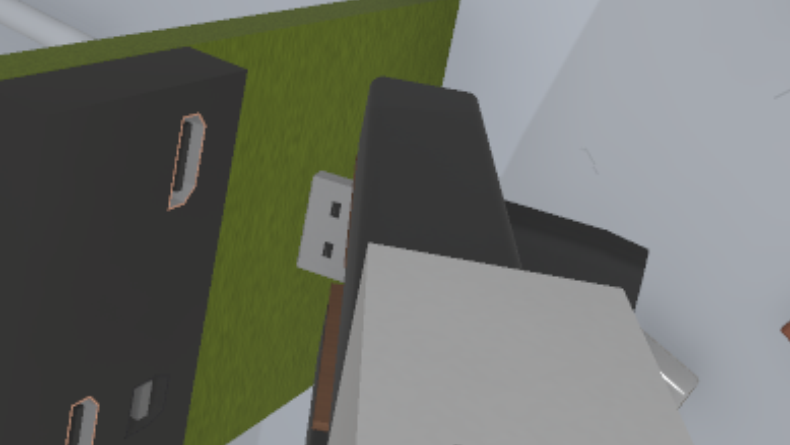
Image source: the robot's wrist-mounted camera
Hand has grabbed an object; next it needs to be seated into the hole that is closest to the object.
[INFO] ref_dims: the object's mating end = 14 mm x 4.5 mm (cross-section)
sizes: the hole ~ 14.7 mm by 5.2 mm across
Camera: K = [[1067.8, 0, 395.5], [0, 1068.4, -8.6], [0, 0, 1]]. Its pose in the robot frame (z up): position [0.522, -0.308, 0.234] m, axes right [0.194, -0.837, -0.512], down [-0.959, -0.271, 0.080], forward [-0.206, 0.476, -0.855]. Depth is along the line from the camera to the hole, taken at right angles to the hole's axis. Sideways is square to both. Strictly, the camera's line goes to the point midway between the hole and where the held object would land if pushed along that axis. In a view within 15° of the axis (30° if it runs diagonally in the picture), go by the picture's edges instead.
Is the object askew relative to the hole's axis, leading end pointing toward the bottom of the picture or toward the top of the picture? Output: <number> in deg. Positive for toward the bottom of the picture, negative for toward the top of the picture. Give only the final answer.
7

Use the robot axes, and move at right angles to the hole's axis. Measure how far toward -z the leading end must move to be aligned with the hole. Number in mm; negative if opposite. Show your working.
Move toward the bottom of the picture ≈ 0.0 mm, along [-0.88, 0.00, 0.47]
Move further from the camera ≈ 0.0 mm, along [-0.47, 0.00, -0.88]
z: 0.0 × 0.47 + 0.0 × -0.88 = 0.0 mm
Answer: 0.0

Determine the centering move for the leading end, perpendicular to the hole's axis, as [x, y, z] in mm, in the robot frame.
[0.0, 0.0, 0.0]

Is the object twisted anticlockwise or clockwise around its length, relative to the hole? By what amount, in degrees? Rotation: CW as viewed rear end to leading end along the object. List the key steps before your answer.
Across its leading end, its midline runs from x=301, y=260 to x=318, y=170
Matched to the hole, that would run from x=302, y=260 to x=318, y=171
So it's rolled about 1° clockwise
Answer: clockwise, 1 degree

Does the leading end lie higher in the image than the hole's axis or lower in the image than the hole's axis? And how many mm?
0.0 mm

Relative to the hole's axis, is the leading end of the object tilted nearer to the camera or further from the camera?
nearer

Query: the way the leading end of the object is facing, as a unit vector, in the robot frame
[-0.01, 0.97, 0.23]

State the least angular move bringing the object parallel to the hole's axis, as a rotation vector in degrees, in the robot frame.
[-13, 0, 0]
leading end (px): x=310, y=216
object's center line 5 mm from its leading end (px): x=342, y=226
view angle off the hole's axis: 55 degrees
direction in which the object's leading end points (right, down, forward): [-0.93, -0.23, 0.27]
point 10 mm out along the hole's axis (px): x=237, y=182

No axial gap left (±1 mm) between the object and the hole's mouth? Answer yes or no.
no
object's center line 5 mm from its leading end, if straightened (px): x=338, y=229
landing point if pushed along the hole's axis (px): x=188, y=159
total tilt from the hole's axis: 13 degrees
